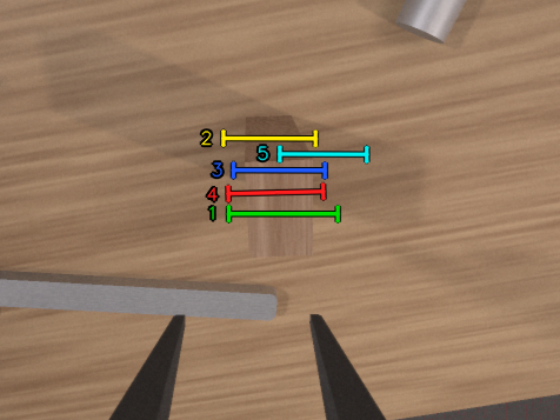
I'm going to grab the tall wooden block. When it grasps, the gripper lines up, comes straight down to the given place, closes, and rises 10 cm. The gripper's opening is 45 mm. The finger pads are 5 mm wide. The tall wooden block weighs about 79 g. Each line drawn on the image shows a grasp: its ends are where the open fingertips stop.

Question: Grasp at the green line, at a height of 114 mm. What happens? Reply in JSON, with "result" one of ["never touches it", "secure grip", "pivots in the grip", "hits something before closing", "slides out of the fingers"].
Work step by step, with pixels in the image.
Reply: Open fingertips: [228, 213] and [337, 213]
Way in: clear.
Between the pads: nothing. They close 6 mm short of it.
Answer: {"result": "never touches it"}
